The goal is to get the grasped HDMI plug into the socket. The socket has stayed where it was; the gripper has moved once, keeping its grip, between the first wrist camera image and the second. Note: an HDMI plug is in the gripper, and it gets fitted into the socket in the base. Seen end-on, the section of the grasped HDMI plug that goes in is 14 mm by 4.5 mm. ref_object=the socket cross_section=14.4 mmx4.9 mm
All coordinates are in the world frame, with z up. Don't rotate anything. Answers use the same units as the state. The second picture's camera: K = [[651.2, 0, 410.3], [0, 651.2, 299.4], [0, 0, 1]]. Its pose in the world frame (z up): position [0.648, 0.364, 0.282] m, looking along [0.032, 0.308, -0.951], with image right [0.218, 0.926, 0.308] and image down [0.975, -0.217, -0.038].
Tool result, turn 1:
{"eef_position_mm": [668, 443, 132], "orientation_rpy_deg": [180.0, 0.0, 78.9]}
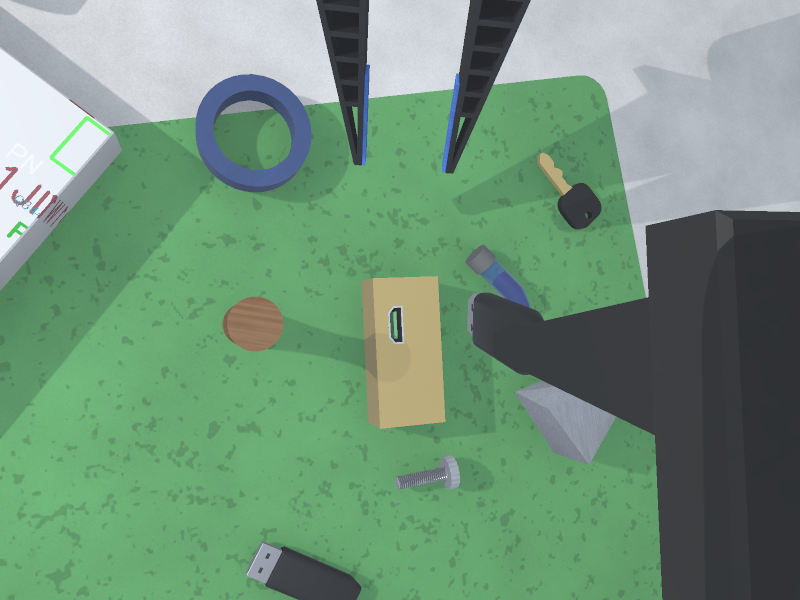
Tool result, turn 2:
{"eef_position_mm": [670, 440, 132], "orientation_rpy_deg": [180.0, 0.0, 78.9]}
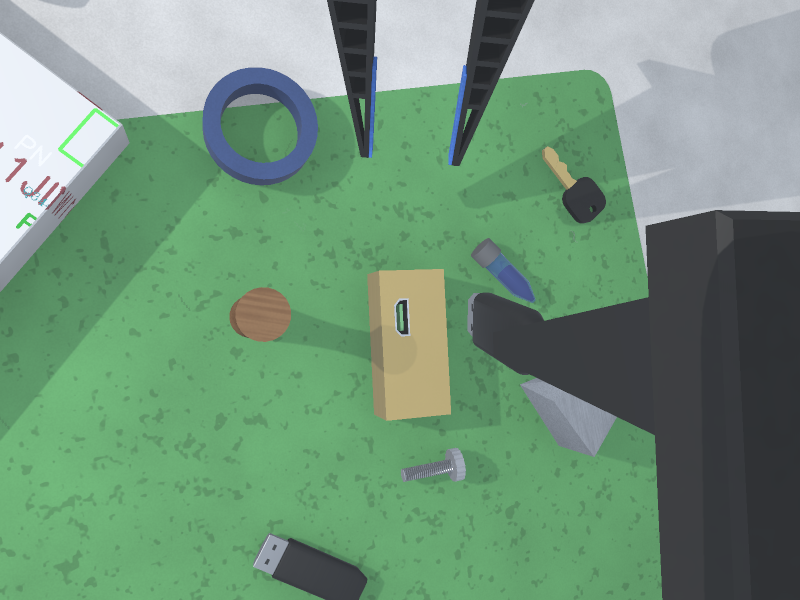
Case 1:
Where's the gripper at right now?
[670, 440, 132]
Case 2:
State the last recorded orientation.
[180.0, 0.0, 78.9]
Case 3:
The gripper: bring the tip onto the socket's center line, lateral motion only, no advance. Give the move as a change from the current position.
[0, -1, 0]
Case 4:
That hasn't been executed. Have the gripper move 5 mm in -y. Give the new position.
[670, 435, 132]
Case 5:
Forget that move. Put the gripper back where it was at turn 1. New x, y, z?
[668, 443, 132]
